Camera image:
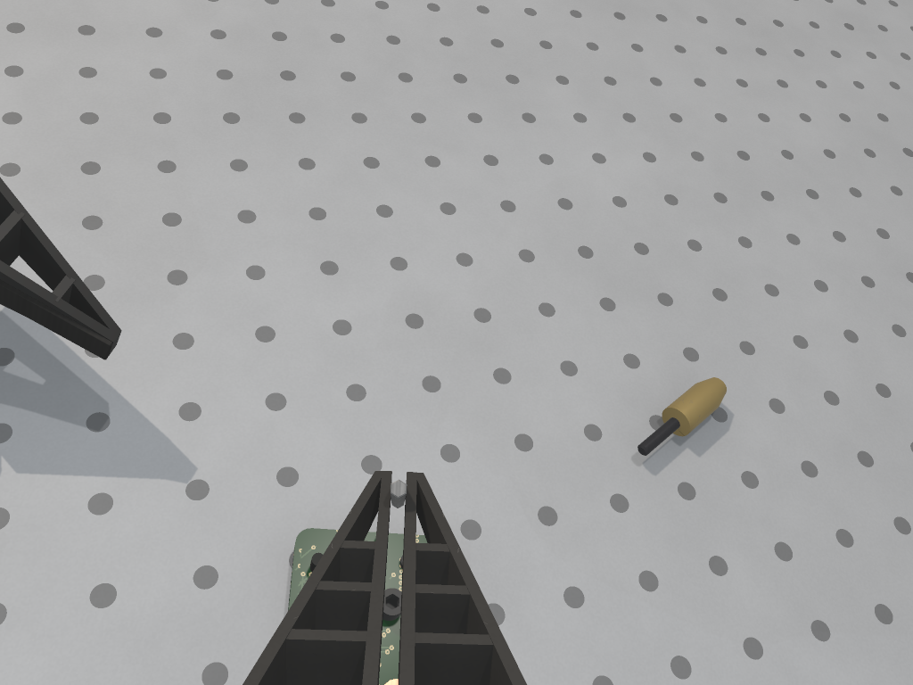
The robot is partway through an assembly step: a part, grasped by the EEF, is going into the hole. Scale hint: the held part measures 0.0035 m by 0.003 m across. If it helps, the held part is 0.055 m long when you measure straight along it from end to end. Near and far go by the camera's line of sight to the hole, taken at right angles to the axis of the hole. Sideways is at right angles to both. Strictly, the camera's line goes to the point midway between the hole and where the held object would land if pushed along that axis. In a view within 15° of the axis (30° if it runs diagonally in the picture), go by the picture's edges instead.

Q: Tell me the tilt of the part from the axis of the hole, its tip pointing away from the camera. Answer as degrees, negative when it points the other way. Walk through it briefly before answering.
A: Tip at [397, 501]
50 mm back along its center line: [398, 490]
If it were straight, that would be at [438, 407]
The difference has a component of 83.0 px closer to the camera
At about 4.51 px/mm, that's 83.0 / 4.51 = 18.4 mm
Its back end leans asin(18.4 / 50) = 22° that way, so its tip points farther from the camera
So: 22

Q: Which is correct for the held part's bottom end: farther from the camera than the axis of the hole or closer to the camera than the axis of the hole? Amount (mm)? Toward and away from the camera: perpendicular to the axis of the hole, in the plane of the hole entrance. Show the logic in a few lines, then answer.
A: Tip at [397, 501], hole at [392, 601]
Gap along the axis ≈ 9.8 mm
Pushed straight in, it lands at [391, 515]
Its miss has a component of 76.4 px farther from the camera
Scale that way ≈ 3.8 px/mm
Offset = 76.4 / 3.8 = 20.1 mm
So: farther, 20.1 mm

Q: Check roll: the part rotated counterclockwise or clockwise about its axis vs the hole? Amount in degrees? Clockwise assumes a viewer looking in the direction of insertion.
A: 0°
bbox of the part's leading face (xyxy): [391, 495, 403, 508]
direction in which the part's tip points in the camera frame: [-0.07, 0.24, 0.97]
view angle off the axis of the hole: 18°
